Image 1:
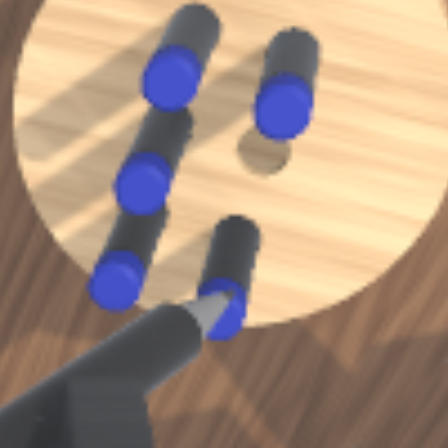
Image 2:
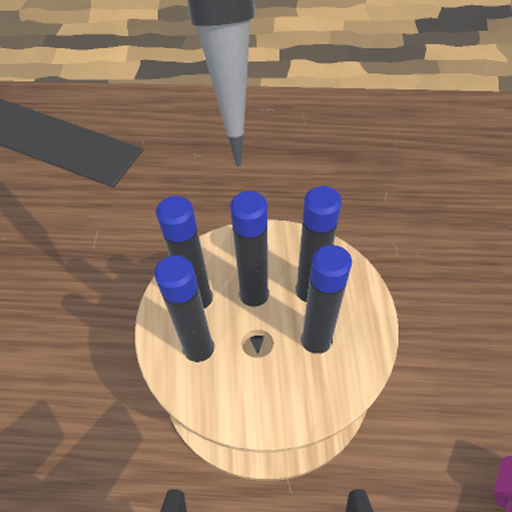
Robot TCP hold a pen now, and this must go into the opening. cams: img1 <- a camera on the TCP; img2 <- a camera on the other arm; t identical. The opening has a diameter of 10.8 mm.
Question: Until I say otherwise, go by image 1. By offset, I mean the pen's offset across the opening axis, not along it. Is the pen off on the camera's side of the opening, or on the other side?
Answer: the other side
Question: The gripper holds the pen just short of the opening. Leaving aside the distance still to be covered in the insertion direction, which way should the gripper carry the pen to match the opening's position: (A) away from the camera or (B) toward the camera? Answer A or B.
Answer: B
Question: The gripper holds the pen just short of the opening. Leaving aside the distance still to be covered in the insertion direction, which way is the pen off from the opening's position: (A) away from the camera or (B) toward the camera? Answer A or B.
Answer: A
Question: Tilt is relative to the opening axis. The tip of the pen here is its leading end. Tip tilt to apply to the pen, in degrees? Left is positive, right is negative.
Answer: +21°
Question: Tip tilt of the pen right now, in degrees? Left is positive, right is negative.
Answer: -21°
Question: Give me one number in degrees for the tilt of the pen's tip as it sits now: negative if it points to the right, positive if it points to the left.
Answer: -21°
